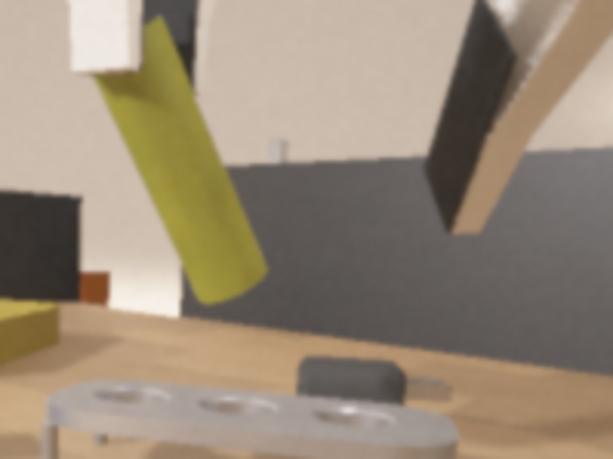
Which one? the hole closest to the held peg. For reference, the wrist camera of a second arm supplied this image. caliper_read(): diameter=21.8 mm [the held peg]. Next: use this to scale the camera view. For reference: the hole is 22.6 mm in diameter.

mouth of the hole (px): [237, 405]
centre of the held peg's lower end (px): [232, 282]
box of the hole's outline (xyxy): [200, 397, 275, 414]
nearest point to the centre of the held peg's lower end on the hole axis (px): [245, 283]
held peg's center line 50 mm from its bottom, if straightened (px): [243, 101]
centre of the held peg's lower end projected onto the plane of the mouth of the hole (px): [224, 405]
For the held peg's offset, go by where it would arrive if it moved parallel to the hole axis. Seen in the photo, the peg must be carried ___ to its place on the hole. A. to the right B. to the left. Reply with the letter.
A
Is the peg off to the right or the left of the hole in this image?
The left
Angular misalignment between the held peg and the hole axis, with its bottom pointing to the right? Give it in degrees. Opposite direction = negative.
25.6
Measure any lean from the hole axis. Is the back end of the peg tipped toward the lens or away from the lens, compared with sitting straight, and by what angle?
Toward the lens, 19.8°
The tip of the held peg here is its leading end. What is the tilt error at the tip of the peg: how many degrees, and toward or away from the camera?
19.8° away from the camera
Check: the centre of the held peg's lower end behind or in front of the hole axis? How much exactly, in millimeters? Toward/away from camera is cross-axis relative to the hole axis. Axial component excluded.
Can't tell exactly from this view: somewhere between 17 mm in front and 2 mm behind. A closer look or another angle would help.
